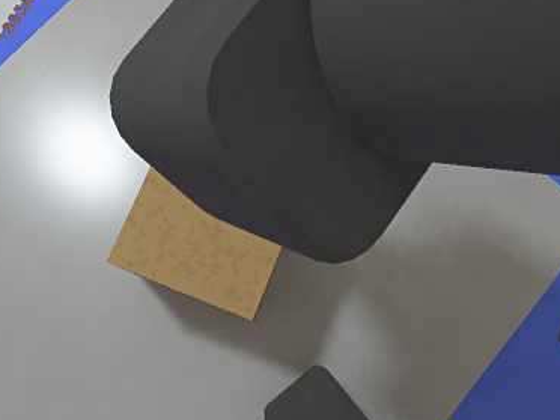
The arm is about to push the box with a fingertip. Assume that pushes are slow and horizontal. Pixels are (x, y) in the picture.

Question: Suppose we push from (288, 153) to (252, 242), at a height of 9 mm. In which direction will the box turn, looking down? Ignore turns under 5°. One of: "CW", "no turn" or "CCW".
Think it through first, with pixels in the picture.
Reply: In the picture, it goes mostly down.
The center of mass is at (211, 242). Projected to the push's height, it's at (215, 248).
The push's line passes right of the center of mass.
Pushing down, right of the center of mass, turns it clockwise.
Answer: CW
